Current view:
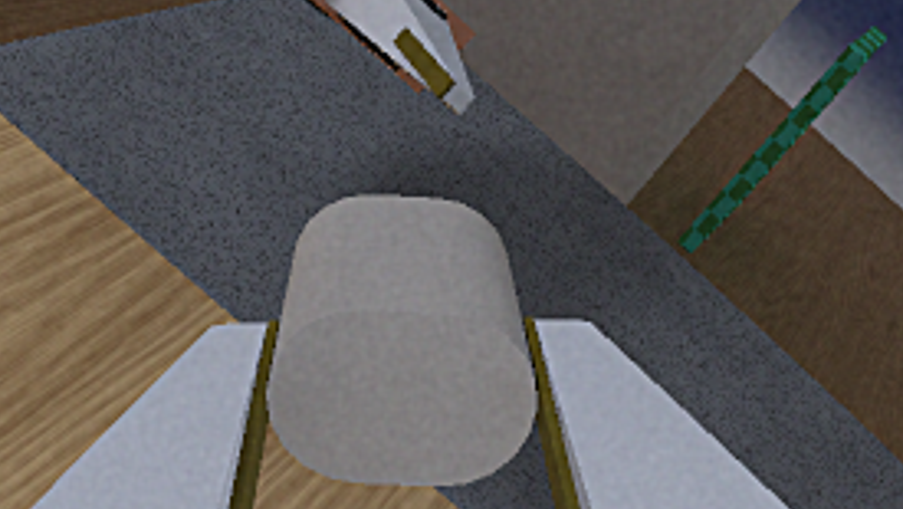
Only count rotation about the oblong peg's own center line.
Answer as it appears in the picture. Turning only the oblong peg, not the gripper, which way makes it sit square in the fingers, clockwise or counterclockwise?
Counterclockwise
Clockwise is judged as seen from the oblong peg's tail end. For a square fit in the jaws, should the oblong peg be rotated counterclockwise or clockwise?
Counterclockwise
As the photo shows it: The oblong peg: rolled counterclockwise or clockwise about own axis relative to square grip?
Clockwise
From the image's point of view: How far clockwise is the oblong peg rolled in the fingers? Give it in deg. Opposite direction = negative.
4
